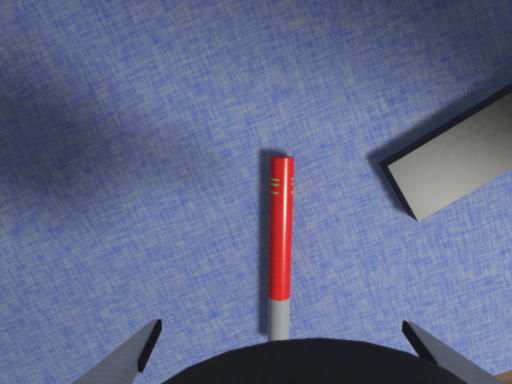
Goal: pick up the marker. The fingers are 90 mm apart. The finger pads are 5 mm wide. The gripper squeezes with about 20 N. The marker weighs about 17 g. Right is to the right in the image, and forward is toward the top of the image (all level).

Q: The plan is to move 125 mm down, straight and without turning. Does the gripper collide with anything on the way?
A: Yes.

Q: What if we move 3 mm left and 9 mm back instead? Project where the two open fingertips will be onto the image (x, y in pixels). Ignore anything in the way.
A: (155, 345) and (391, 347)

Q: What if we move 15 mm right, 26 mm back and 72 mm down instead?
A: (222, 289) and (371, 291)
